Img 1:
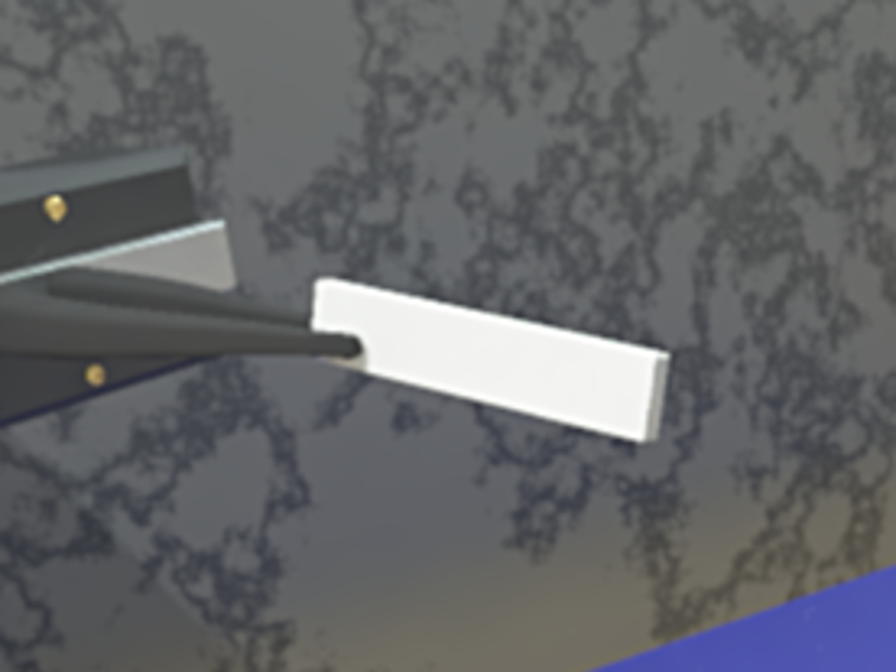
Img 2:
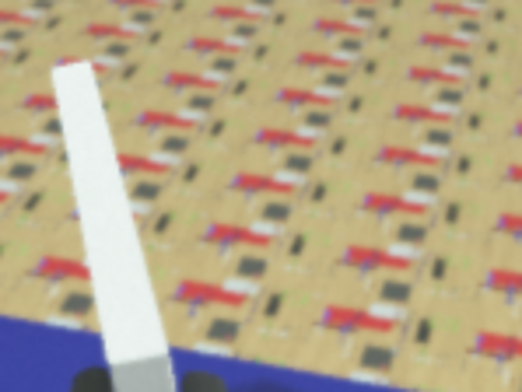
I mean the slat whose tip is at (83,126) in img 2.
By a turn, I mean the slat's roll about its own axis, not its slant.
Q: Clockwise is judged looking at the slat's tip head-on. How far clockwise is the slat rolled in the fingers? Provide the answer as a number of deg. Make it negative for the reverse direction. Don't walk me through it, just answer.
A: 15
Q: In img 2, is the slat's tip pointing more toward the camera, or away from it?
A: Away
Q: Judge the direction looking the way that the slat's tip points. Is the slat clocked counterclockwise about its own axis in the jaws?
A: Yes
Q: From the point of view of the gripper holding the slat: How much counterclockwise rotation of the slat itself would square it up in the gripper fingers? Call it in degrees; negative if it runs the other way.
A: -15
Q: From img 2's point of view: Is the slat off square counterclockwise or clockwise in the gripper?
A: Counterclockwise
